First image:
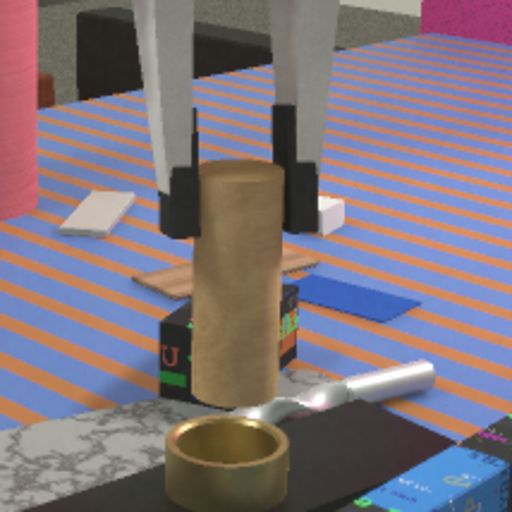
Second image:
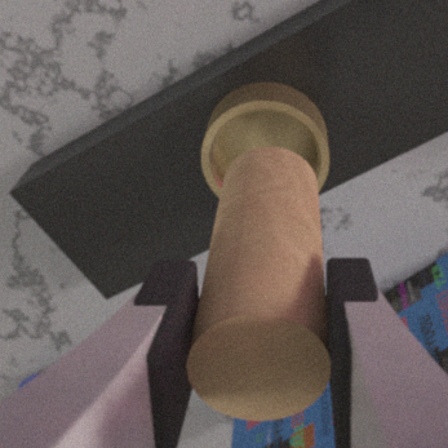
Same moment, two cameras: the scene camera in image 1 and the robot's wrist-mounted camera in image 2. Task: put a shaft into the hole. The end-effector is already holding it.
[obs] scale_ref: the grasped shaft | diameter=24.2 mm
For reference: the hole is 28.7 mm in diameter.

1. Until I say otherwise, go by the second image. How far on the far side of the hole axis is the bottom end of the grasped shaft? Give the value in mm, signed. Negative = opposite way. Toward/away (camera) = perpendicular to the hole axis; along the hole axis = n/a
0.5
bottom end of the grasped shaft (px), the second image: [270, 190]
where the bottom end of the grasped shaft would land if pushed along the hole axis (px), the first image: [233, 440]
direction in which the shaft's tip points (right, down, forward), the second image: [-0.03, -0.51, 0.86]
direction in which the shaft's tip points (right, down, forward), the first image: [0.00, 0.96, 0.29]
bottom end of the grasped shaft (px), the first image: [234, 390]
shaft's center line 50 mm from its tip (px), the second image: [262, 316]
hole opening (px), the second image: [265, 161]
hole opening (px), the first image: [226, 440]
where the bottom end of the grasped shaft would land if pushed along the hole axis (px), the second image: [272, 163]
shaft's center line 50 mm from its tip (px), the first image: [238, 220]
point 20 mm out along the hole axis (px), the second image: [262, 196]
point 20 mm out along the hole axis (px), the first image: [228, 374]
